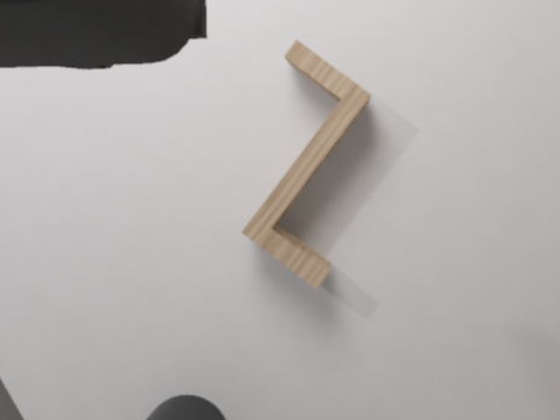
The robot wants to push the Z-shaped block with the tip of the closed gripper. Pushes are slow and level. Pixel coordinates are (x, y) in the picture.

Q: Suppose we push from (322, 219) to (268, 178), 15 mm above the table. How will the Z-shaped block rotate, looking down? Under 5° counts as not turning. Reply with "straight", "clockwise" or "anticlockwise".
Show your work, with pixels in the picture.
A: In the picture, it goes mostly left.
The center of mass is at (308, 163).
The push's line passes below the center of mass.
Pushing left, below the center of mass, turns it clockwise.
Answer: clockwise
